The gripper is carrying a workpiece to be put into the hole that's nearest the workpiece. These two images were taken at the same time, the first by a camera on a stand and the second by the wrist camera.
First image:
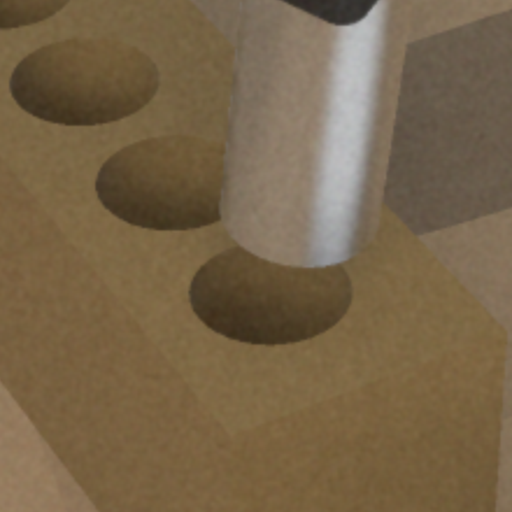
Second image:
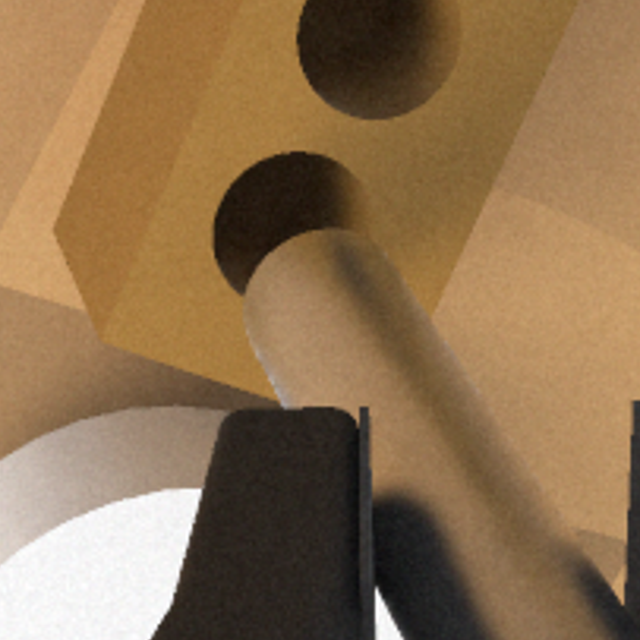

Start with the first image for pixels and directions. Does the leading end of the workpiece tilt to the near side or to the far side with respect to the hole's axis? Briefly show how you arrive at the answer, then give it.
If it were straight, the workpiece would be seen about 52° from end-on
It's seen about 50° from end-on
Its tail end leans 52 - 50 = 2° to the near side, so its leading end points to the far side
=> Far side

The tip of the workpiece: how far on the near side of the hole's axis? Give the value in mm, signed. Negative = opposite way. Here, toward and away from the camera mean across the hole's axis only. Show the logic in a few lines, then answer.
The first image: leading end at x=299, y=213, hole at x=270, y=292
The second image: leading end at x=322, y=304, hole at x=294, y=232
Let g be the gap along the axis, d the offset away from the first image's camera, and s the offset to the right in the first image
s ≈ 2.6 mm
In the first image it looks 6.8 mm out along the axis: 0.78 g + 0.63 d = 6.8
In the second image it looks -1.7 mm across the axis (right is positive): 1.0 d + 0.04 s = -1.7
Solving: g = 10.2 mm, d = -1.8 mm
=> 1.8

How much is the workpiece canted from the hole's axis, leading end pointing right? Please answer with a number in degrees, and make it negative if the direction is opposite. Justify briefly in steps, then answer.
Leading end at x=299, y=213
10 mm back along its center line: x=310, y=123
If it were straight, that would be at x=299, y=120
The difference has a component of 11.2 px right
At about 11.69 px/mm, that's 11.2 / 11.69 = 1.0 mm
Its tail end leans asin(1.0 / 10) = 6° that way, so its leading end points left
=> -6

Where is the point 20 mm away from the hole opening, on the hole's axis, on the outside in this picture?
x=269, y=110

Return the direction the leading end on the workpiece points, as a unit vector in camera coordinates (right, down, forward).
[-0.07, 0.65, 0.75]

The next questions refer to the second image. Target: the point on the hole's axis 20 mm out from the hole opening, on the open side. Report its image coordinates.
x=349, y=307

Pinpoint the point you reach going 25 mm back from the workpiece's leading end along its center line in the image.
x=404, y=443

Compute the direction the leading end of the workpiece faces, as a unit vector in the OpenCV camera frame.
[-0.28, -0.51, 0.81]

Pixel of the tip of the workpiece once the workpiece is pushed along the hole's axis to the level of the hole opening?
x=295, y=266

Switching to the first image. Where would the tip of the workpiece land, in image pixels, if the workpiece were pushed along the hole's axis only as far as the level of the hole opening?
x=299, y=304
